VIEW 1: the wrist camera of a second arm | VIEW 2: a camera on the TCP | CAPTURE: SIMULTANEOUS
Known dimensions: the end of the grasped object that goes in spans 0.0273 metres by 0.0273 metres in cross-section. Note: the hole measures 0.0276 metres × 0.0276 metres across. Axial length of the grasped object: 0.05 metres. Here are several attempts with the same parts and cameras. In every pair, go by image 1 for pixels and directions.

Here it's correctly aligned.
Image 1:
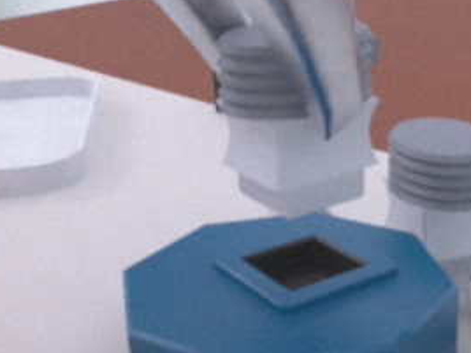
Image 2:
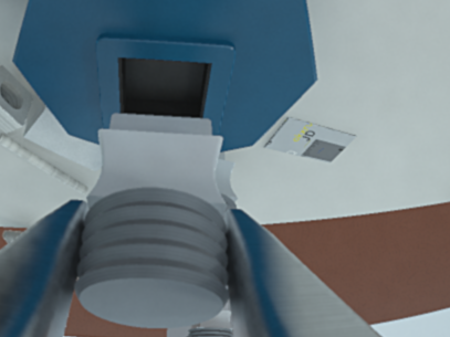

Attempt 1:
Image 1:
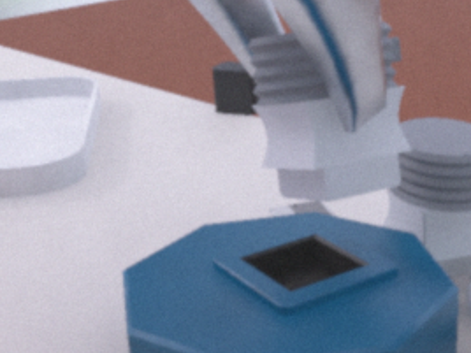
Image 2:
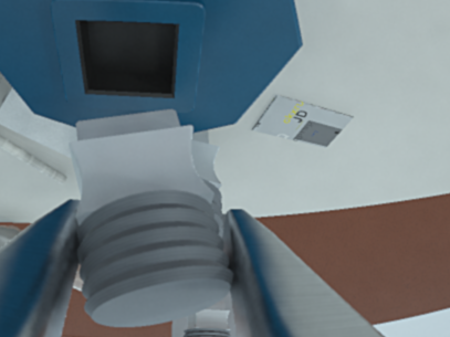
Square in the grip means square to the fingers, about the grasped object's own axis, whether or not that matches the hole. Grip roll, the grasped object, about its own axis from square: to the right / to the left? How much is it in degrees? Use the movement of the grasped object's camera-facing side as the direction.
0°
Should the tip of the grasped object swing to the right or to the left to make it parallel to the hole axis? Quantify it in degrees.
6° left
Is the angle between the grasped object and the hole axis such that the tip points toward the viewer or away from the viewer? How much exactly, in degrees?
14° toward
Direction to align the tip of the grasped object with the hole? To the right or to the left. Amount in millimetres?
12.0 mm left

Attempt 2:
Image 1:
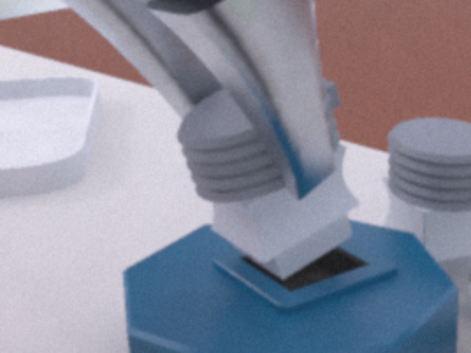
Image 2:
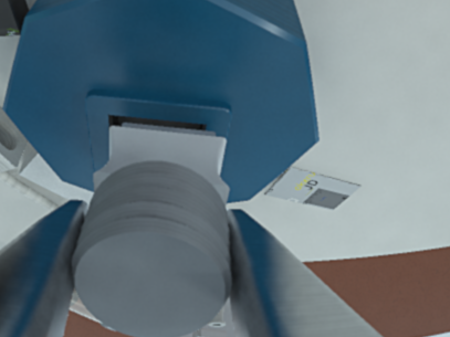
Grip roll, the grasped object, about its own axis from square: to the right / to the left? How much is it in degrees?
1° left
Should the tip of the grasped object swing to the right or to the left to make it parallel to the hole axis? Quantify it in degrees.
12° left
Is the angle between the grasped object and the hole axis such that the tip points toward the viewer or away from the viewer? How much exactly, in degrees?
8° away
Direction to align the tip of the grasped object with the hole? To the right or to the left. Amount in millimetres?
3.0 mm right

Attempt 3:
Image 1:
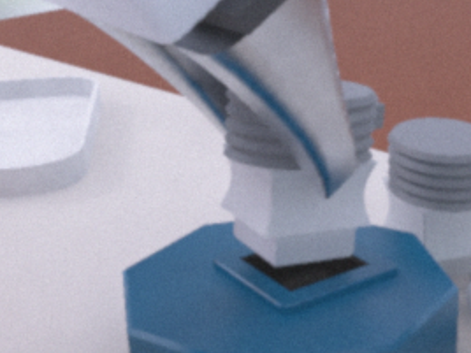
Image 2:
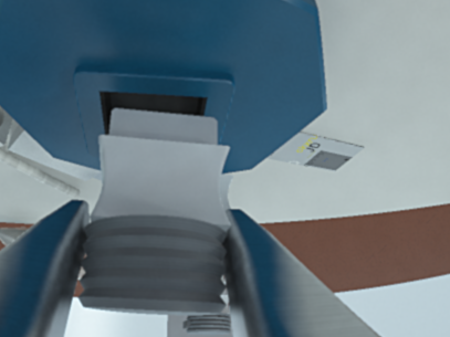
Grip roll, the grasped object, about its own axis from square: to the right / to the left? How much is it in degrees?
5° left
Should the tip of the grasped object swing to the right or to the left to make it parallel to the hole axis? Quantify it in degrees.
6° right
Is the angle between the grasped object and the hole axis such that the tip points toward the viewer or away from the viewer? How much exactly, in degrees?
4° toward
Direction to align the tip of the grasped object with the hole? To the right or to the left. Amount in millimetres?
3.3 mm right

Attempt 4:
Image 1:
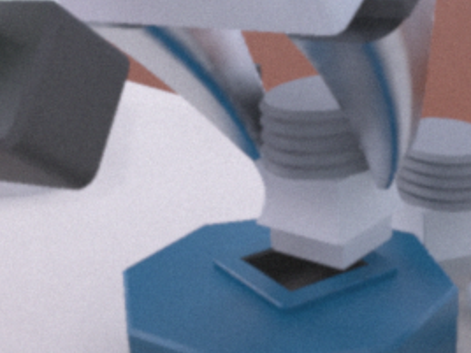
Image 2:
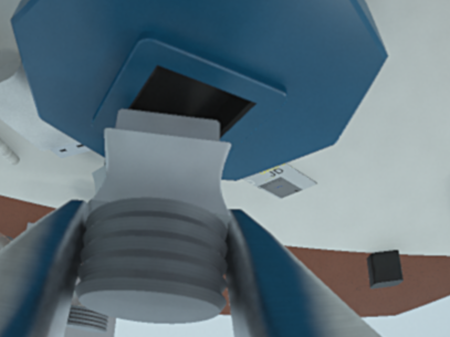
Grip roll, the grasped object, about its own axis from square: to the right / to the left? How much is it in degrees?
3° left
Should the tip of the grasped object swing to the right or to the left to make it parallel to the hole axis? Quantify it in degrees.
0°
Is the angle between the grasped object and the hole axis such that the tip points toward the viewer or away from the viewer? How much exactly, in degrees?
0°
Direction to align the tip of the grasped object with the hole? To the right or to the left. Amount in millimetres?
9.1 mm left

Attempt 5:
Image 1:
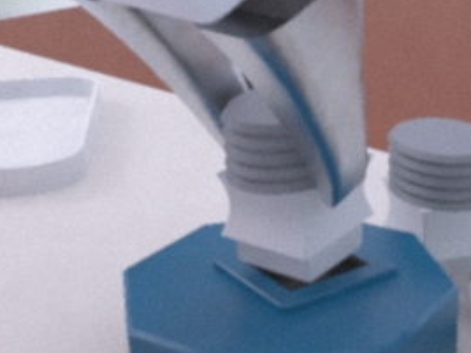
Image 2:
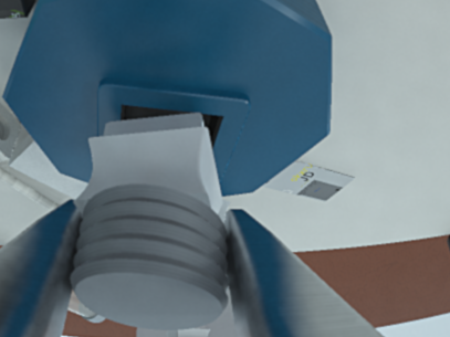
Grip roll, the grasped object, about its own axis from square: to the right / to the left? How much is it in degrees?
15° right
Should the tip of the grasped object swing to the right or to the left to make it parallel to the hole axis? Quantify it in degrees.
0°
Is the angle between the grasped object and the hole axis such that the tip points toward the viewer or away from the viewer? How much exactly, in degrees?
2° away
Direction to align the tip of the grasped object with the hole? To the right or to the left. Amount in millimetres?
0.9 mm right
